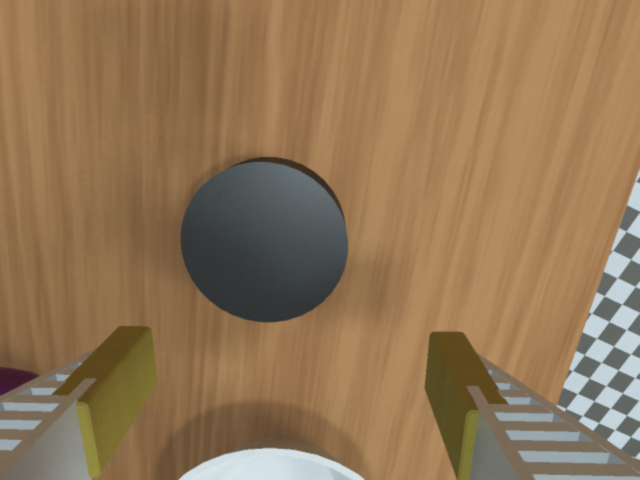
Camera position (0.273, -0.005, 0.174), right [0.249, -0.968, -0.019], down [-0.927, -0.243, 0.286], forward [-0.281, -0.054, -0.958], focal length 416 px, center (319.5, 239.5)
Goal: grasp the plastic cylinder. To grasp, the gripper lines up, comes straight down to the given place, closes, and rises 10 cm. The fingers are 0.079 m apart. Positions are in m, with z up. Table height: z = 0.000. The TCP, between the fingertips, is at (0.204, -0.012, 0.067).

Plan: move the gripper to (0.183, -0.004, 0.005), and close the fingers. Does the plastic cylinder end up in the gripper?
No

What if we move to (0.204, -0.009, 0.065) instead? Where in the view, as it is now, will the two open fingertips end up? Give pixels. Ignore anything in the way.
(149, 350) and (415, 355)

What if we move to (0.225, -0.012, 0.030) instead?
(204, 252) and (421, 255)

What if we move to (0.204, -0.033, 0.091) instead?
(204, 432) and (535, 439)

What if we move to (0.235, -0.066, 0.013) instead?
(350, 248) and (547, 251)

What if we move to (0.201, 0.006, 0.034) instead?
(140, 302) and (354, 306)

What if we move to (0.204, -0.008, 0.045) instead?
(169, 317) and (399, 321)
